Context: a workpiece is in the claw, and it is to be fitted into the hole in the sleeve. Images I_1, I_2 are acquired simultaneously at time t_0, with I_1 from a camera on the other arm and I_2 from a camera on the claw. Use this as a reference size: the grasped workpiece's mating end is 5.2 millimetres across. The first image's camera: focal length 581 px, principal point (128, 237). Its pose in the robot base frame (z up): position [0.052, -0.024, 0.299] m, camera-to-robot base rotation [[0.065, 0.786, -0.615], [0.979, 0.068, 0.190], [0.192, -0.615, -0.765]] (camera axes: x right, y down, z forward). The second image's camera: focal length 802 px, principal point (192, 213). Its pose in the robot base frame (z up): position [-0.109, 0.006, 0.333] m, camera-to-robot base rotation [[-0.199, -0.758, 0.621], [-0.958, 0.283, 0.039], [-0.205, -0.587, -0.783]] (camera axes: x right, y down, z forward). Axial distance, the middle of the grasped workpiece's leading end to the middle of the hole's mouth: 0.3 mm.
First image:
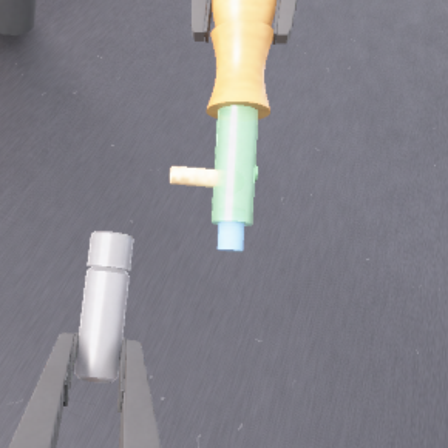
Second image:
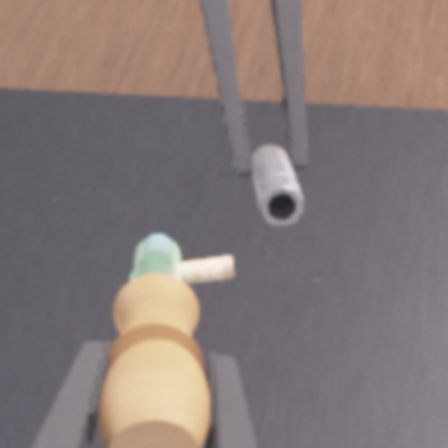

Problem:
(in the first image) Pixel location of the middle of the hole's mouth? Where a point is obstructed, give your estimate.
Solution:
(112, 234)
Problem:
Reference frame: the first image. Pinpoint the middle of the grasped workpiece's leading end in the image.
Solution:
(230, 250)
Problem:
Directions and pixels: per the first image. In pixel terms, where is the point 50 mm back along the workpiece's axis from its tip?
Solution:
(243, 18)
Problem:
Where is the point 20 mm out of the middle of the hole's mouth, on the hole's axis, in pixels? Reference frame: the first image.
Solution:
(124, 137)
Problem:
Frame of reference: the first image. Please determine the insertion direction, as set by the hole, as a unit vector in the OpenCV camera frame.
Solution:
[-0.11, 0.98, -0.14]
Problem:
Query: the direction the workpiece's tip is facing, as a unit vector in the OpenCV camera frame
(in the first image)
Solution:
[-0.07, 0.99, -0.10]
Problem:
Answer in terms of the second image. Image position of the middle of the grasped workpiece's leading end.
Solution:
(157, 246)
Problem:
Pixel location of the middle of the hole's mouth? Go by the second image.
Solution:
(282, 206)
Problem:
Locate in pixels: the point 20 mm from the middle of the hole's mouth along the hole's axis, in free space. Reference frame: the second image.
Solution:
(294, 249)
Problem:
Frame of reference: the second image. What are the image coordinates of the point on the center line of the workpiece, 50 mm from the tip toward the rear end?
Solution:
(154, 380)
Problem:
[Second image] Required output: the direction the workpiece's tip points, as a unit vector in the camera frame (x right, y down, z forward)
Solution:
[-0.03, -0.32, 0.95]
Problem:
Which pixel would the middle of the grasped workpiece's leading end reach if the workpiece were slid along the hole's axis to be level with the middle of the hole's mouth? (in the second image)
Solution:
(158, 245)
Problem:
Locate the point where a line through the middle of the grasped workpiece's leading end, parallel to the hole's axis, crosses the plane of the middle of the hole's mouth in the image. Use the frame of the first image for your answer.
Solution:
(230, 251)
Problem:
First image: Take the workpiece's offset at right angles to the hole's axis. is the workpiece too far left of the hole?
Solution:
no
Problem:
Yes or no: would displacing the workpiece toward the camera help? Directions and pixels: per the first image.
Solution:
Yes
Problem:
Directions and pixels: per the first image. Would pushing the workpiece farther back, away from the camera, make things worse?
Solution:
Yes
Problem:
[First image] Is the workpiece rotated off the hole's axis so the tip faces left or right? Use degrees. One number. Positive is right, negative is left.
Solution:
+2
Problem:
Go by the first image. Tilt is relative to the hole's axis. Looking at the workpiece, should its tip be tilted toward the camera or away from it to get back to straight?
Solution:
toward
